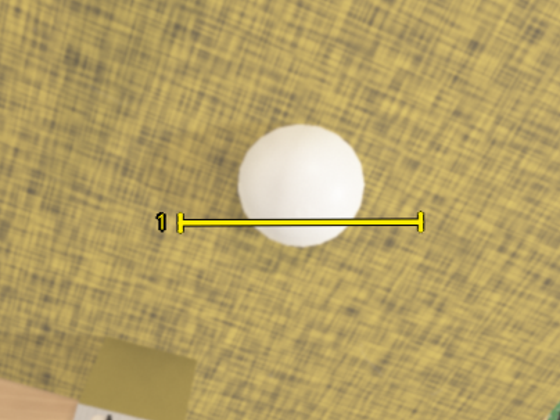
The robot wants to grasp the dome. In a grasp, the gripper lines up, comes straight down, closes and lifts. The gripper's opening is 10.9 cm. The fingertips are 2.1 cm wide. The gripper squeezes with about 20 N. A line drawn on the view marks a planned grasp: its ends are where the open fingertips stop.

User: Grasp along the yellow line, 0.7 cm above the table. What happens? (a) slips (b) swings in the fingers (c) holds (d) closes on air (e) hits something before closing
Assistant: c
